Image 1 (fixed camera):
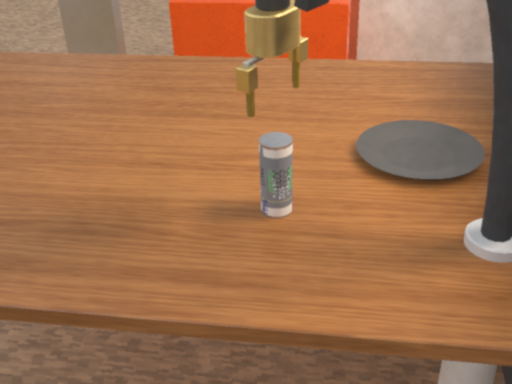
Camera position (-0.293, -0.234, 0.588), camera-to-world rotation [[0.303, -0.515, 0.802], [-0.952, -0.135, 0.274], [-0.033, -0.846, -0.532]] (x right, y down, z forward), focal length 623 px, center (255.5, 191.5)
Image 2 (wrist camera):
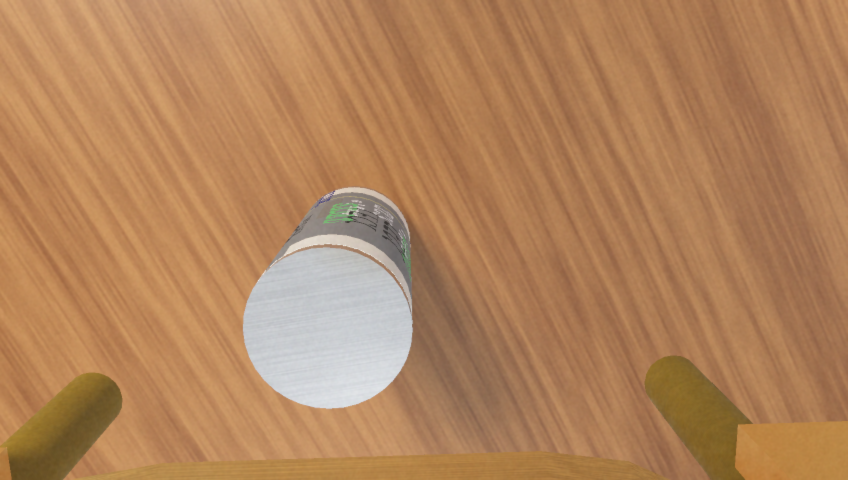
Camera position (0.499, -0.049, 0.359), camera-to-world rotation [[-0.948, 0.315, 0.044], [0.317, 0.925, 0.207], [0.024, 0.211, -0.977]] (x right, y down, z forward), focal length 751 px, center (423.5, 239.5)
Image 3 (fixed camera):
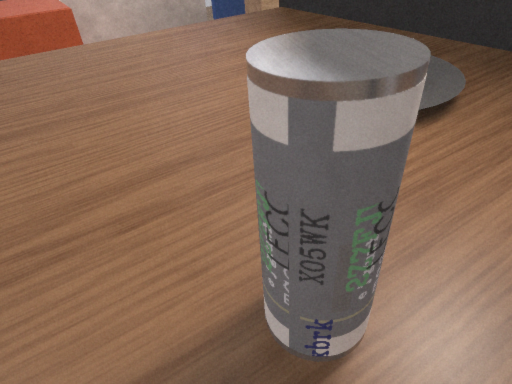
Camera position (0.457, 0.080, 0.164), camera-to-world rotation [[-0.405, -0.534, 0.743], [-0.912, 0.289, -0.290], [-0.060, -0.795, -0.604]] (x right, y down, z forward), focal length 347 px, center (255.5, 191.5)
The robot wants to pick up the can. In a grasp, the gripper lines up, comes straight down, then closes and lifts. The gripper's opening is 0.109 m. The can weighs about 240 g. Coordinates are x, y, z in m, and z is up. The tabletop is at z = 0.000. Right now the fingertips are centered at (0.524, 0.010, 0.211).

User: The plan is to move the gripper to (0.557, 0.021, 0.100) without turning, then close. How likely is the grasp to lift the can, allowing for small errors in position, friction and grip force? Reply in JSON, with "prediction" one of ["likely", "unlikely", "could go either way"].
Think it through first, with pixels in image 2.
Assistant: Open fingertips: (163, 323) and (467, 314)
Their height above the table: 0.100 m
Way in: clear.
The fingers overlap it by 0.034 m from their tips.
Width at the pads: 0.053 m
Once gripped, the pads press on it about 10° from head-on.
Weight: about 240 g
Center of mass: (344, 275), 0.008 m horizontally from the middle of where it's gripped
The pads can hold that.
Answer: {"prediction": "likely"}

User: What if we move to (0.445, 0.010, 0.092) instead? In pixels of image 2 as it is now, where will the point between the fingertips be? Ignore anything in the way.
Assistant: (599, 188)
